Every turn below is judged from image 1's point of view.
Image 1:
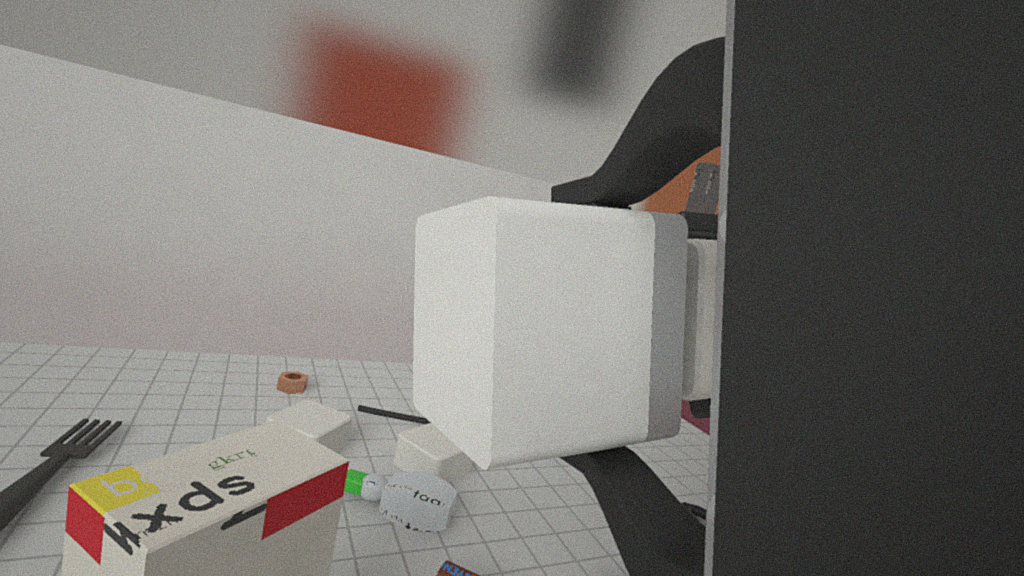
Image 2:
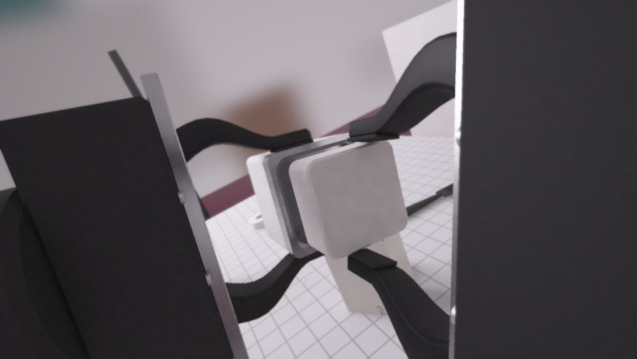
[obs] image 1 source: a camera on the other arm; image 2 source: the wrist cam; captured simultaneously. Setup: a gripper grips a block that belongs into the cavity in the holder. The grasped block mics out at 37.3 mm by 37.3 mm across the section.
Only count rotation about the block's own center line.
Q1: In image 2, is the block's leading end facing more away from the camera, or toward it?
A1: away
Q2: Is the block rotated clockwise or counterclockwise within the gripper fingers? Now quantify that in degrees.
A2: clockwise, 16.3 deg
